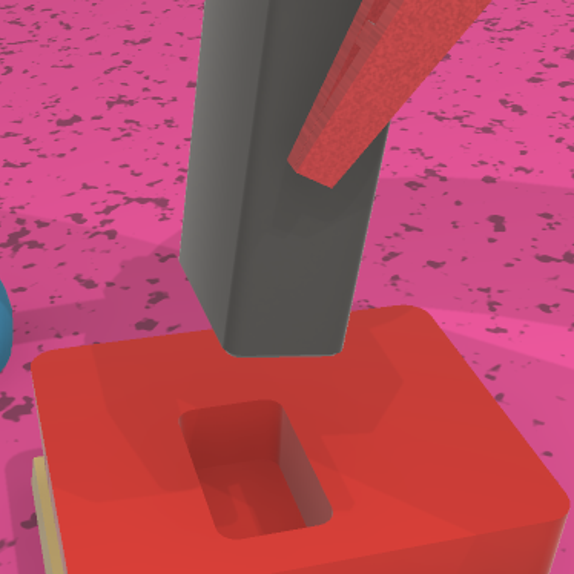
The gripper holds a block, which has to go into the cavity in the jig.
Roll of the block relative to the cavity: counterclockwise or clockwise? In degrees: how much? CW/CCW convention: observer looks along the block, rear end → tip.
0°

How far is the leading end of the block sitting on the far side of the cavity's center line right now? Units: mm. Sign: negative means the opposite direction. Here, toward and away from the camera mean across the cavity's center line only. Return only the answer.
0.2

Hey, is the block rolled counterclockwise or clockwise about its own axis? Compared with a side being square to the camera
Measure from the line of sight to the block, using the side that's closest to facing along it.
counterclockwise

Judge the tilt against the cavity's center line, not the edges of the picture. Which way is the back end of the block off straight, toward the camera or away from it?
Away from the camera, by 6°.

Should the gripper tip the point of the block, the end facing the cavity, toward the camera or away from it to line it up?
Away from it

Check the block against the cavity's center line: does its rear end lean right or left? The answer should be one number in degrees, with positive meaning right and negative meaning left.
6

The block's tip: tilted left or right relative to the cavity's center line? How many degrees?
6° left

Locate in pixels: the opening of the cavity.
(251, 463)

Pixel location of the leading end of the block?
(255, 305)

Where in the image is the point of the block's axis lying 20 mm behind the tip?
(273, 188)

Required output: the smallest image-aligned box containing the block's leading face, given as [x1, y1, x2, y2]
[180, 261, 340, 358]

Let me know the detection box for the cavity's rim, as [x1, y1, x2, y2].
[175, 397, 338, 542]

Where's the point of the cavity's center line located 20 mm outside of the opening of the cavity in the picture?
(254, 376)

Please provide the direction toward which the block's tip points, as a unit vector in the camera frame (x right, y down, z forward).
[-0.14, 0.81, 0.56]

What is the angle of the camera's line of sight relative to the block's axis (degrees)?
64

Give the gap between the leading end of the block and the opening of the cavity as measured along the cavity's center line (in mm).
34.2

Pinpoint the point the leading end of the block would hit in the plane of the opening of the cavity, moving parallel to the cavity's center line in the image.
(250, 462)
